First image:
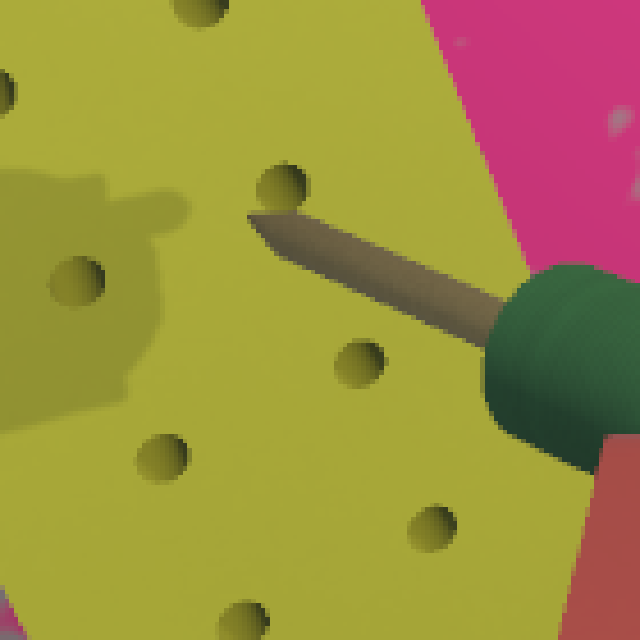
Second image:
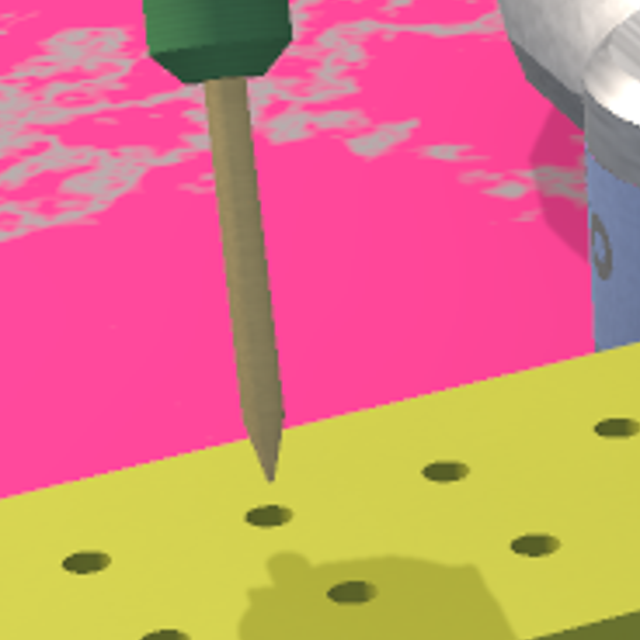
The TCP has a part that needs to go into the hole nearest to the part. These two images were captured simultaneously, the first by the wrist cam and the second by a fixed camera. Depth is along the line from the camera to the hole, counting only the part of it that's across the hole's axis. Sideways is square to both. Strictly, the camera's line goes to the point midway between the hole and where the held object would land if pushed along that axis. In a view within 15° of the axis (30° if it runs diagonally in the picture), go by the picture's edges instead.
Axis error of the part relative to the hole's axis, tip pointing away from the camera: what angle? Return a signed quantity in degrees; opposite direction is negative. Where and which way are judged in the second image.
-23

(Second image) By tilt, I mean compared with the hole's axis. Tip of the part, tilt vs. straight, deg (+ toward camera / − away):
23°

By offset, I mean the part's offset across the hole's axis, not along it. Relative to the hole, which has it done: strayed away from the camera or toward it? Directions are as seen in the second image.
toward

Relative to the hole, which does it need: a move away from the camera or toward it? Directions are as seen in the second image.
away

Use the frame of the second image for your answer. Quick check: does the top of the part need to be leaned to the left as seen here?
No.

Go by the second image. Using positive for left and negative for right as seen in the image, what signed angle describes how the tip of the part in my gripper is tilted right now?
-2°
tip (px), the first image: (249, 217)
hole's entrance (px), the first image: (282, 188)
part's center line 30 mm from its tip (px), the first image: (590, 367)
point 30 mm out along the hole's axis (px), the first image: (396, 397)
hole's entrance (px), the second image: (269, 516)
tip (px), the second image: (271, 481)
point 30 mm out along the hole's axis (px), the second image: (236, 71)
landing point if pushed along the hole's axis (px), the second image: (274, 533)
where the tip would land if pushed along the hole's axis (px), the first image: (239, 196)
